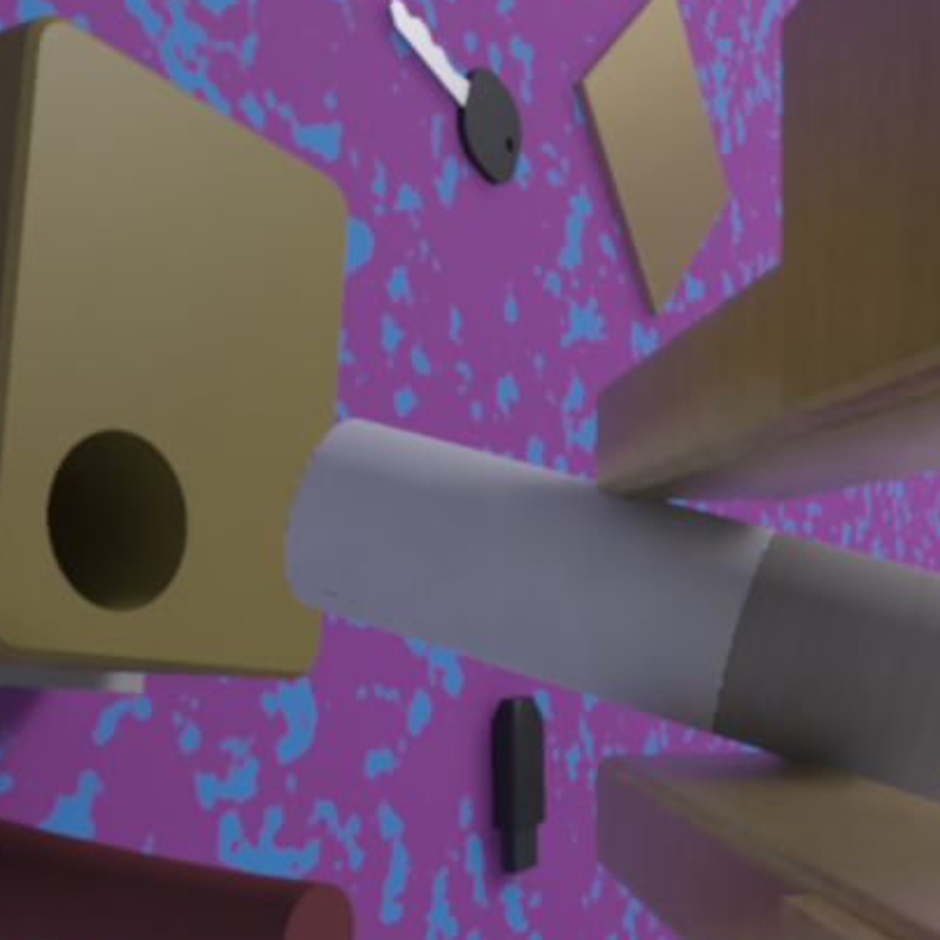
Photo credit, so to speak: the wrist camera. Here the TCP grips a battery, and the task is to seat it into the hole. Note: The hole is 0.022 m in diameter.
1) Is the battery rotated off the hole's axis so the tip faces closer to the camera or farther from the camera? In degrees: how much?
closer, 12°
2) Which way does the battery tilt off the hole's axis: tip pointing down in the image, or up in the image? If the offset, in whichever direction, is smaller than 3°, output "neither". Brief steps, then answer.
Tip at (332, 512)
50 mm back along its center line: (783, 643)
If it were straight, that would be at (776, 491)
The difference has a component of 159.1 px down in the image
At about 10.74 px/mm, that's 159.1 / 10.74 = 14.8 mm
Its back end leans asin(14.8 / 50) = 17° that way, so its tip points up in the image
Final answer: up
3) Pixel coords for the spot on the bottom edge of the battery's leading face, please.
(312, 604)
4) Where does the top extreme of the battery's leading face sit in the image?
(353, 417)
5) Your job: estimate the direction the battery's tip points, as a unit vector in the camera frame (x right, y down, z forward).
[-0.92, -0.27, 0.29]
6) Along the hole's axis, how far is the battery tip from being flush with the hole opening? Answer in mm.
31.7 mm
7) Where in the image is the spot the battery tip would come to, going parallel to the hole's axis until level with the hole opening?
(127, 521)
